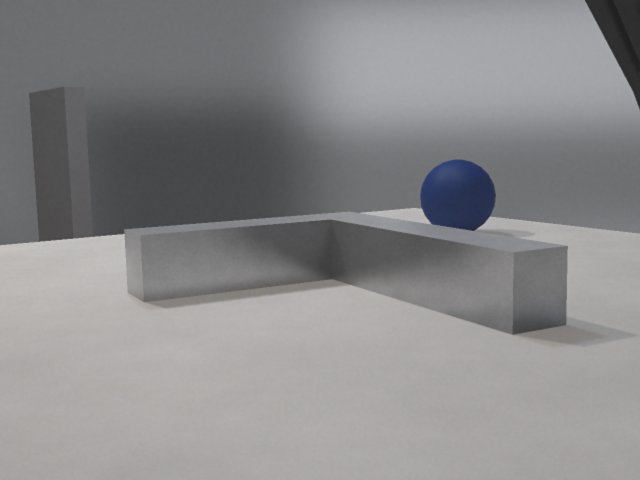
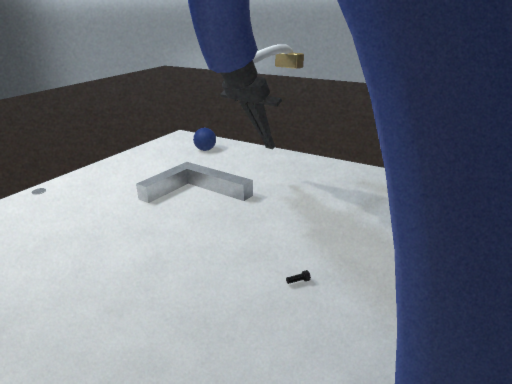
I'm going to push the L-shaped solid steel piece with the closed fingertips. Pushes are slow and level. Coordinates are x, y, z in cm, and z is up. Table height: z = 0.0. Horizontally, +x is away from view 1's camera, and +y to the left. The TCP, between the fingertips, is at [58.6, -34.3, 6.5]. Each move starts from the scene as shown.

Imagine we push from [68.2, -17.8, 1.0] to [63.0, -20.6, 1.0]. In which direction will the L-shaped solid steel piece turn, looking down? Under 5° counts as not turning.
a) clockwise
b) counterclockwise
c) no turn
c

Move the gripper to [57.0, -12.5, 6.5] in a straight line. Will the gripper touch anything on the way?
No.

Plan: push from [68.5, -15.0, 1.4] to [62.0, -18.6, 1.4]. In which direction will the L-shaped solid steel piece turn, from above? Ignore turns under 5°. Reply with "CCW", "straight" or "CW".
CCW

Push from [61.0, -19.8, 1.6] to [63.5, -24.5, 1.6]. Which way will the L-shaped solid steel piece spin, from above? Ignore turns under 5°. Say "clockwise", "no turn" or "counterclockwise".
no turn

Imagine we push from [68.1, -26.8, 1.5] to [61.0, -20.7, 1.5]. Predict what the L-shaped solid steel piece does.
It slides along with almost no turn.

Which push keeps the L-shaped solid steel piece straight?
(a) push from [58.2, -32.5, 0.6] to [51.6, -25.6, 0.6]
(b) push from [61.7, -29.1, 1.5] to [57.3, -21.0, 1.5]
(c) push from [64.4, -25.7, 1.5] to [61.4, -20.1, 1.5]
(c)
